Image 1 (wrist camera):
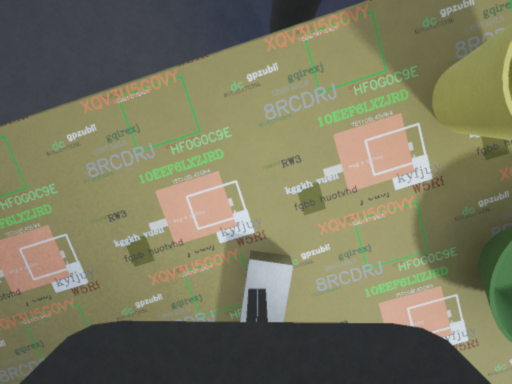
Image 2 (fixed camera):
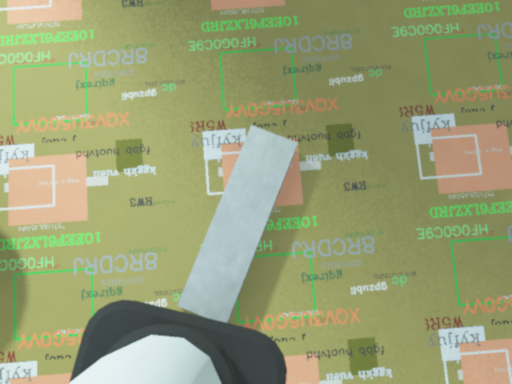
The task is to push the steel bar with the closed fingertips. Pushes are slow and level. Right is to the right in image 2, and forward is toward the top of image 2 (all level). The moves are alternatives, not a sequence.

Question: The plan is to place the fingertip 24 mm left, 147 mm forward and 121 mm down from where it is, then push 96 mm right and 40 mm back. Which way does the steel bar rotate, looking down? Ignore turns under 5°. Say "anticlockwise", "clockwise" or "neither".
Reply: clockwise

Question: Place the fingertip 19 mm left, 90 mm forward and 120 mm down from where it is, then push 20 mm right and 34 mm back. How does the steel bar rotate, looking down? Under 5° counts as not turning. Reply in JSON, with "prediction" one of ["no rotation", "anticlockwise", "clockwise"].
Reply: {"prediction": "anticlockwise"}

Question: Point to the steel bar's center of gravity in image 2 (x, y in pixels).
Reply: [239, 224]

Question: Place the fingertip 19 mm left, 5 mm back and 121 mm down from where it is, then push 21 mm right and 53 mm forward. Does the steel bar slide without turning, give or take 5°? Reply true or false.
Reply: true

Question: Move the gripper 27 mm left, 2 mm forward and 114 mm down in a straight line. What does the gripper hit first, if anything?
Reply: Nothing

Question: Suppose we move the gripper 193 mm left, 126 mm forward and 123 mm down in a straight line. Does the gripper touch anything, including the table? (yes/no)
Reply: yes

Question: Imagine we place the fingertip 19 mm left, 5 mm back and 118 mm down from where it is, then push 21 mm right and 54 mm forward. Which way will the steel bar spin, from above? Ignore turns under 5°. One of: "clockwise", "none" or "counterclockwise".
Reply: none

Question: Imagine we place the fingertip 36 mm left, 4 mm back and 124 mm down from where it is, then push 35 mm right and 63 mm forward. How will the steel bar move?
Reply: It slides along with almost no turn.

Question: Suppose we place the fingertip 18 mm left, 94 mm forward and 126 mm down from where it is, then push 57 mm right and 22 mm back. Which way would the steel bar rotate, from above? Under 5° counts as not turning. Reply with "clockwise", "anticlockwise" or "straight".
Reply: anticlockwise

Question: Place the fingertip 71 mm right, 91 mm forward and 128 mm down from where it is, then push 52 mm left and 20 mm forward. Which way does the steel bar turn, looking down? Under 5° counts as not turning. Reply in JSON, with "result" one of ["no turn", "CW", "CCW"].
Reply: {"result": "CCW"}

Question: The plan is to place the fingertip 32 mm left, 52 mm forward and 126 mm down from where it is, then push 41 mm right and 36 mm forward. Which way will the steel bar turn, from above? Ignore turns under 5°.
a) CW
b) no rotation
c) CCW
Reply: c

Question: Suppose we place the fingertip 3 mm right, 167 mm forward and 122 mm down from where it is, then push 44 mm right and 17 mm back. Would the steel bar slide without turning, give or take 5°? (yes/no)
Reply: no

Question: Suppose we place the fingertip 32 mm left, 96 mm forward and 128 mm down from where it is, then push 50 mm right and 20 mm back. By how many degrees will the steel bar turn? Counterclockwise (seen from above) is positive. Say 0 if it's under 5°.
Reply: 19

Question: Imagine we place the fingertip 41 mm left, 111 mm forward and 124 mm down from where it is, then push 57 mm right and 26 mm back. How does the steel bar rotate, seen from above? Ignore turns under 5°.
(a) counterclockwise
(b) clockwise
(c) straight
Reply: a

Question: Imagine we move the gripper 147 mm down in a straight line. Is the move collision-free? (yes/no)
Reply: no
